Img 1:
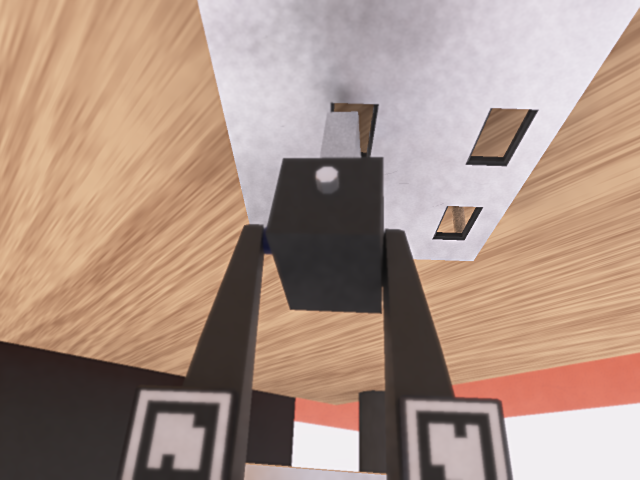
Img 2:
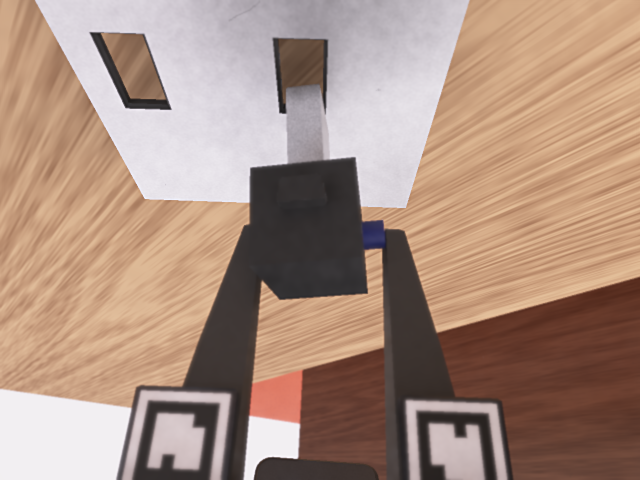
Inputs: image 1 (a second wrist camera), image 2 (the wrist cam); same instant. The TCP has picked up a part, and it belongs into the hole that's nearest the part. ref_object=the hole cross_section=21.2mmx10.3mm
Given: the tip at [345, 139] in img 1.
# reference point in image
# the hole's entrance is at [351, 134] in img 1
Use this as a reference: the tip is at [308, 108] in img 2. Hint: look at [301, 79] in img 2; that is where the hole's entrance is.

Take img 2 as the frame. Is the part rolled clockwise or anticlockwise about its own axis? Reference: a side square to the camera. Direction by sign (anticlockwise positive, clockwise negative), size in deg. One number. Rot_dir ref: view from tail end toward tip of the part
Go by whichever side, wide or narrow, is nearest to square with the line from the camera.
7
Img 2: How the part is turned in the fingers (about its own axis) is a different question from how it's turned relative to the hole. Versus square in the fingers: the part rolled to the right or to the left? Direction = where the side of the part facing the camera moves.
Left
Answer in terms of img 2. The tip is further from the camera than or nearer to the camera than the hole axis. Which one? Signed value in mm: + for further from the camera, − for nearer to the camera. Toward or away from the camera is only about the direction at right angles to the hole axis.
4
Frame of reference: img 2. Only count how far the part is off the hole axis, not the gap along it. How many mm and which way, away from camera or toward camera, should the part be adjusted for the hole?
4 mm toward the camera.
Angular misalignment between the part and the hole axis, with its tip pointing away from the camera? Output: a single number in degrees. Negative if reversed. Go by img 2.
-8
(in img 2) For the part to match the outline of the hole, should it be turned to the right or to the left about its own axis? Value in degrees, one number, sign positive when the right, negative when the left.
8
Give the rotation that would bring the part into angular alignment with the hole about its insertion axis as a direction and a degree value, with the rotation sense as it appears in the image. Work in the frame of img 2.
clockwise 8 deg
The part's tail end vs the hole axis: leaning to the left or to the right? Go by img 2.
Right
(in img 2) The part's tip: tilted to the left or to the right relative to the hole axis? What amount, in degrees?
Left, 5 degrees
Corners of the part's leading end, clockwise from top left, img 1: [328, 112], [357, 111], [360, 164], [334, 165]
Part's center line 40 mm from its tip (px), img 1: [330, 264]
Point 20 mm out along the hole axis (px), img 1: [351, 194]
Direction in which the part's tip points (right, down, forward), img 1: [0.11, -0.78, 0.61]
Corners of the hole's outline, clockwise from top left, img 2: [277, 41], [323, 43], [322, 112], [282, 111]
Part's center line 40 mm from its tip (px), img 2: [315, 266]
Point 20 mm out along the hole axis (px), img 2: [296, 143]
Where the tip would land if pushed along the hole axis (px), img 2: [309, 92]
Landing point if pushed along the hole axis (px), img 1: [345, 124]
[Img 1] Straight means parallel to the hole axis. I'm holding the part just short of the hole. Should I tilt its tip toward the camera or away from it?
Toward the camera.
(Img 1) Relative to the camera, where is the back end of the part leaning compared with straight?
Toward the camera
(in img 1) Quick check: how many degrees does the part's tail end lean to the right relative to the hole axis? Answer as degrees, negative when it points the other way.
-4
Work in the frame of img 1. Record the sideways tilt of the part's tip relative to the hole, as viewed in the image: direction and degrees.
Right, 4°
